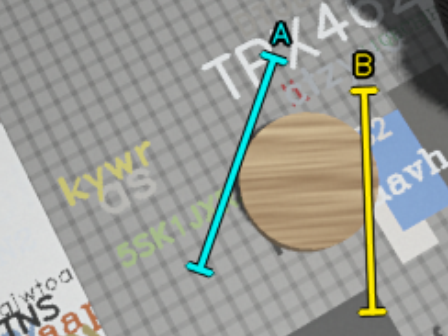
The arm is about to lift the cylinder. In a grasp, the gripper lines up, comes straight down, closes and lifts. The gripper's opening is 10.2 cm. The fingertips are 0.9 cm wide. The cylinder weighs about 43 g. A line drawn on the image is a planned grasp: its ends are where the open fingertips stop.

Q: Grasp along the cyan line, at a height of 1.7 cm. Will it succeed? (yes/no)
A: no
